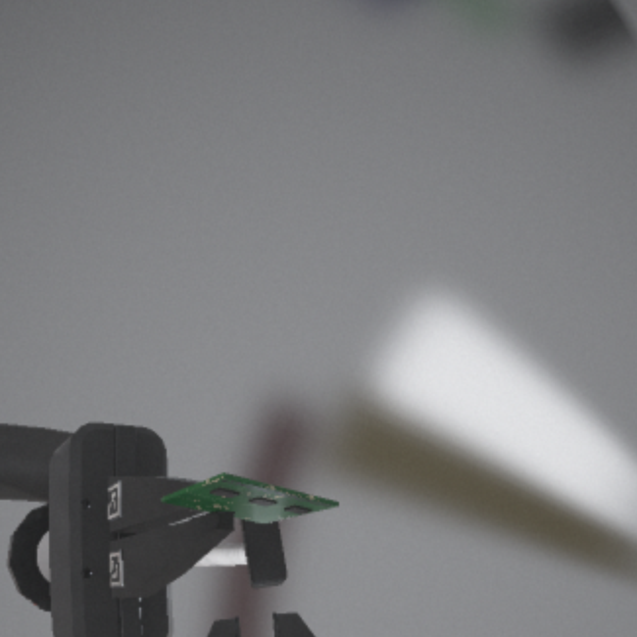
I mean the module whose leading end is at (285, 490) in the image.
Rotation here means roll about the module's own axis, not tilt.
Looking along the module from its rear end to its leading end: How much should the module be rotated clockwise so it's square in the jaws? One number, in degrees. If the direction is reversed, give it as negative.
9

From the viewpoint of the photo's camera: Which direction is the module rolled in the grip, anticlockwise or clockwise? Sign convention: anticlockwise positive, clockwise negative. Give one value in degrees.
-9
